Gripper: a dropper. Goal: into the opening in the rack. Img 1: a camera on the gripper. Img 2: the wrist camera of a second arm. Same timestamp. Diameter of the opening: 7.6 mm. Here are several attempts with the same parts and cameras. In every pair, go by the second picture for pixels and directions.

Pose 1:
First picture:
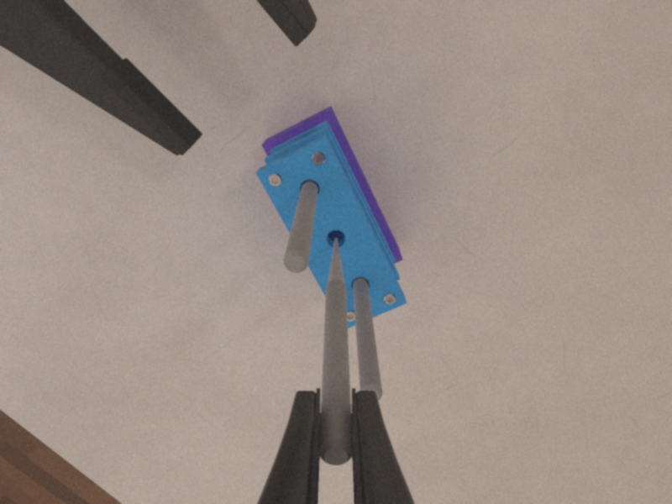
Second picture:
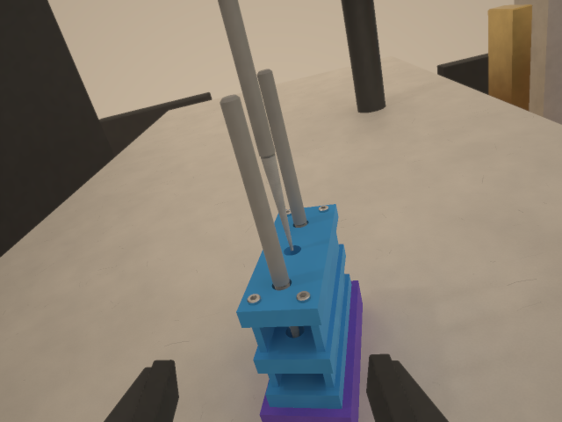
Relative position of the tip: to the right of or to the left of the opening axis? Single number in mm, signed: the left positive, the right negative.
0
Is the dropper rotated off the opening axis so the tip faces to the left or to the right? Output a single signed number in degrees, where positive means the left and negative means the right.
0
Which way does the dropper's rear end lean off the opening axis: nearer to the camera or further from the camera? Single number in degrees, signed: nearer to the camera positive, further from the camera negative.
0

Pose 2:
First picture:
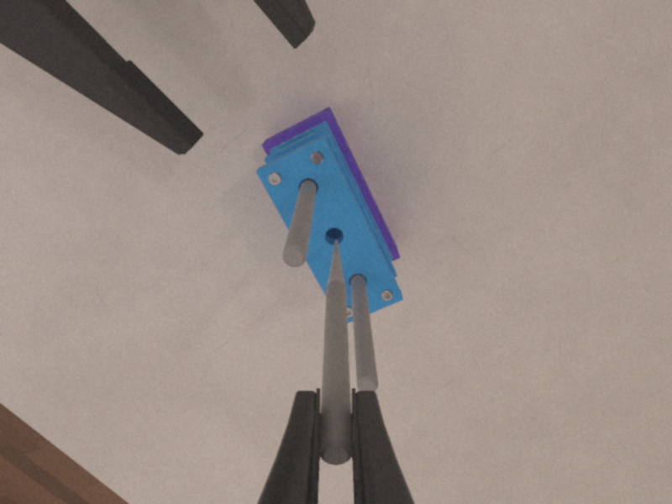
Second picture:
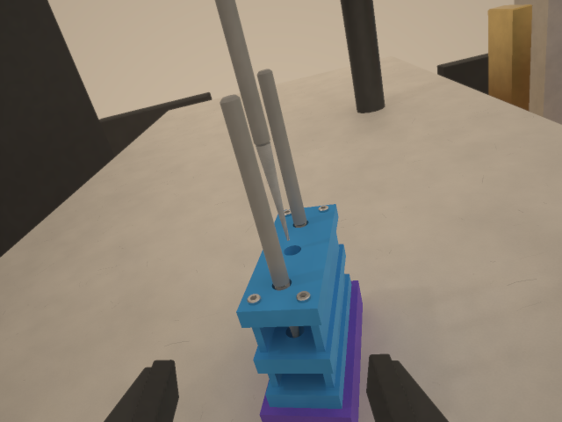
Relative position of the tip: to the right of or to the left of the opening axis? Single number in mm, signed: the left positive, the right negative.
1
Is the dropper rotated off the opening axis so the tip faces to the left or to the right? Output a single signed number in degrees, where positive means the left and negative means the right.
0
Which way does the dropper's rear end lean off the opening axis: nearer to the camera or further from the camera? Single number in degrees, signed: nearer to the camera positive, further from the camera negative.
0

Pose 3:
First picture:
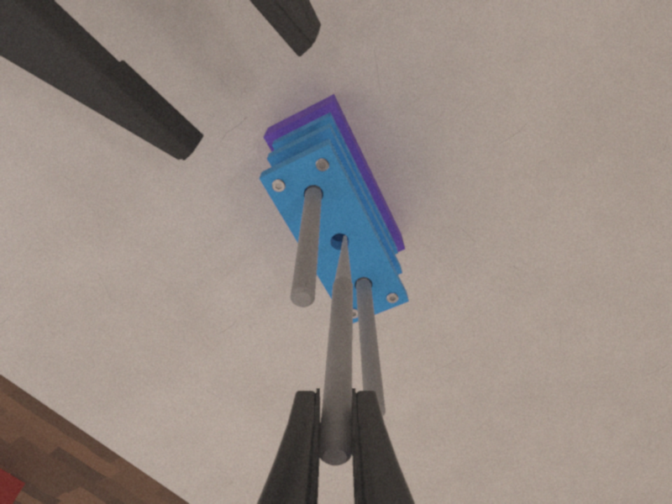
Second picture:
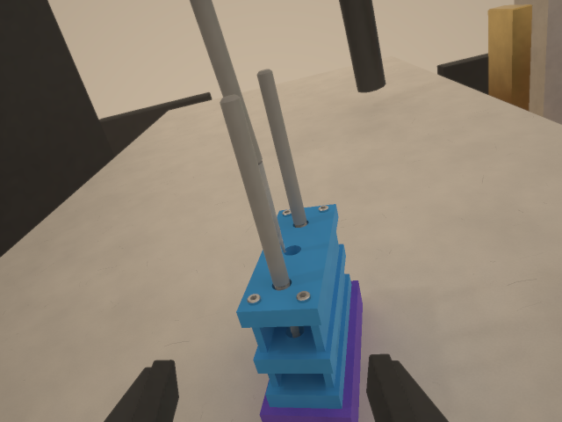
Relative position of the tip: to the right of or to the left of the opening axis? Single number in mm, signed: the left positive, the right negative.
3
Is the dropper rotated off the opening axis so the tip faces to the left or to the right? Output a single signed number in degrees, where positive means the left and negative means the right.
-3
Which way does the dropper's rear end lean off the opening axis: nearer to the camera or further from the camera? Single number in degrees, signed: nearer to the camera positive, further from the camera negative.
6
